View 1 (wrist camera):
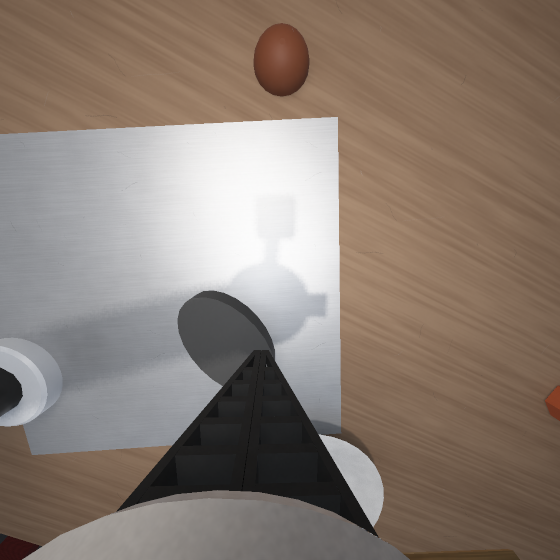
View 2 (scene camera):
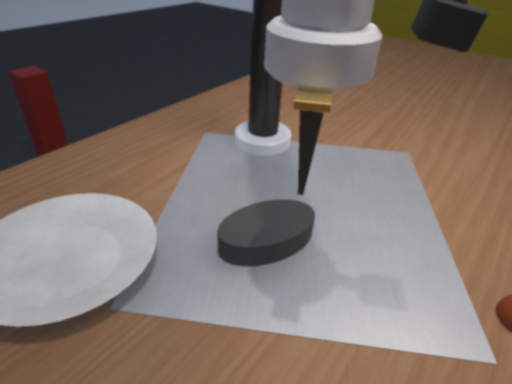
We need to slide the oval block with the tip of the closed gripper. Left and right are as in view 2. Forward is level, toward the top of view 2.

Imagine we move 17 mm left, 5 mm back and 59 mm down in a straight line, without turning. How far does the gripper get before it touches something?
All the way
